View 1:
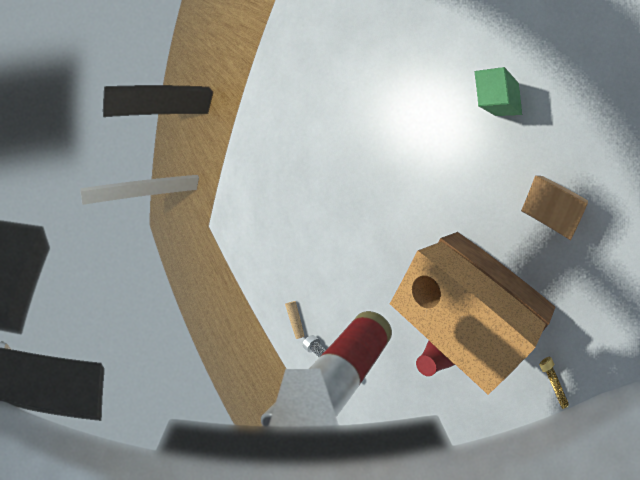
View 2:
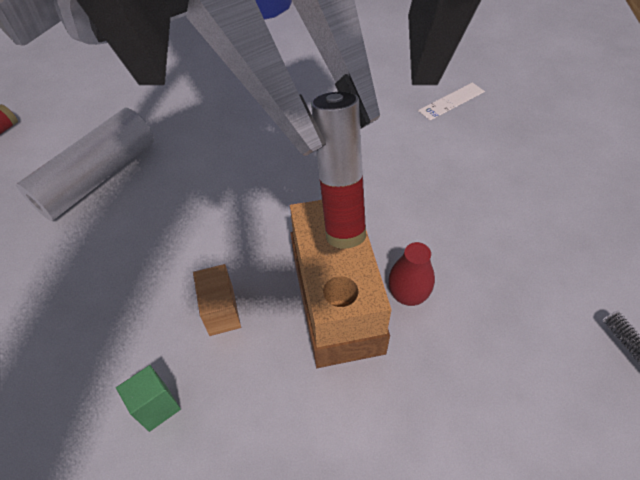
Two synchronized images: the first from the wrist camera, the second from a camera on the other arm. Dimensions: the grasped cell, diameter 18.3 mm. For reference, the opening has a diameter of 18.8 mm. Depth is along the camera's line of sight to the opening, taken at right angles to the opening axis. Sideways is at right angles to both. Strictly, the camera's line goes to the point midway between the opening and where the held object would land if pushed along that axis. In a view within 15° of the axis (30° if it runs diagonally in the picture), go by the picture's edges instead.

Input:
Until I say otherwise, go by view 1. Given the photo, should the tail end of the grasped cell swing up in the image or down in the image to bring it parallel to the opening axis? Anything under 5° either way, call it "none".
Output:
up

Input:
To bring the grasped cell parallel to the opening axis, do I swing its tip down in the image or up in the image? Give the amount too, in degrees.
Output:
down, 15.8°

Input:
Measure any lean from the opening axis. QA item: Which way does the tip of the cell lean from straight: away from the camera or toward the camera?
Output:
The tip leans 8.3° away from the camera.

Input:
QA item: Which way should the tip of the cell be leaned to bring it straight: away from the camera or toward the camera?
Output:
The tip should be leaned 8.3° toward the camera.

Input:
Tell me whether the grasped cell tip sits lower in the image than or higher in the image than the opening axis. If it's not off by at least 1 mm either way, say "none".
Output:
lower

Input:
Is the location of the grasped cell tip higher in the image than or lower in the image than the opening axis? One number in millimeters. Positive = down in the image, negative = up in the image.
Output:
2.6

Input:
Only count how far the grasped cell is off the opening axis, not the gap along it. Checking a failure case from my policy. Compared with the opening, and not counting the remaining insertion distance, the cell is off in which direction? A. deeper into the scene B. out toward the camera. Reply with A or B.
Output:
A

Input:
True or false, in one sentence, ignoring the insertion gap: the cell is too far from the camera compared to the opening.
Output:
True, it is too far from the camera.
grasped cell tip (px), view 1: (373, 328)
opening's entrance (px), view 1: (425, 292)
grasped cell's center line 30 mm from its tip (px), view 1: (340, 370)
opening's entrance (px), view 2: (340, 291)
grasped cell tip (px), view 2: (346, 236)
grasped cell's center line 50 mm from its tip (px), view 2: (337, 136)
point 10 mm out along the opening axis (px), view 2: (340, 281)
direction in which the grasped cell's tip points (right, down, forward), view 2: [0.10, 0.79, 0.60]
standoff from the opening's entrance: 46.0 mm
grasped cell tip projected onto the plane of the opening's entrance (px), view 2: (344, 287)
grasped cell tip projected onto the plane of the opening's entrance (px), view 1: (426, 297)
